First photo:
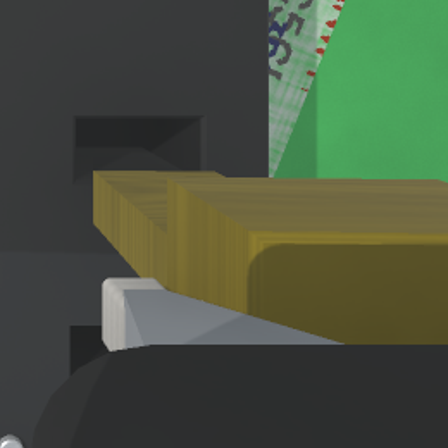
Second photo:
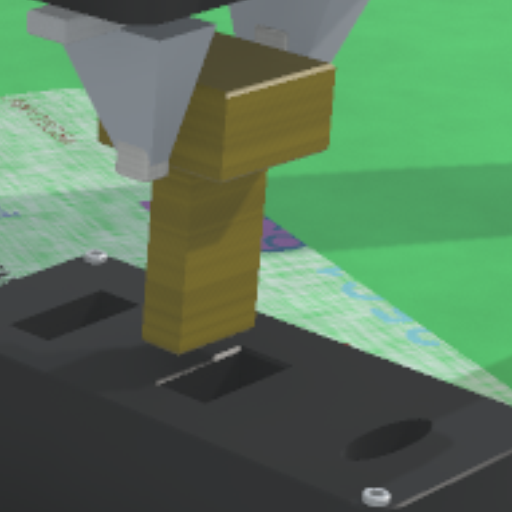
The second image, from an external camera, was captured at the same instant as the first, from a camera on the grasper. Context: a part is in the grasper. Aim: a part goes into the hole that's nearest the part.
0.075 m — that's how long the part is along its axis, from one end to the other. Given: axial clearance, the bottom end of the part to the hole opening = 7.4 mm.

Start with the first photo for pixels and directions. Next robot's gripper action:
Shift the part 0.0093 m up in the image. Then push it straight in.
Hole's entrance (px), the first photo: (139, 150)
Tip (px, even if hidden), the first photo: (151, 195)
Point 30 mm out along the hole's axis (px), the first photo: (204, 187)
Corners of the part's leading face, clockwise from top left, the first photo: (96, 173), (207, 174), (207, 217), (96, 216)
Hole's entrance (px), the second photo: (223, 373)
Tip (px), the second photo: (198, 336)
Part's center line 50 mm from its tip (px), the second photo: (211, 155)
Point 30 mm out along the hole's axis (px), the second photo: (228, 267)
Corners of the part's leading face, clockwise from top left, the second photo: (148, 343), (217, 318), (247, 330), (178, 355)
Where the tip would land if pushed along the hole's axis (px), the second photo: (196, 362)
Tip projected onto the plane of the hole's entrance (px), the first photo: (138, 186)
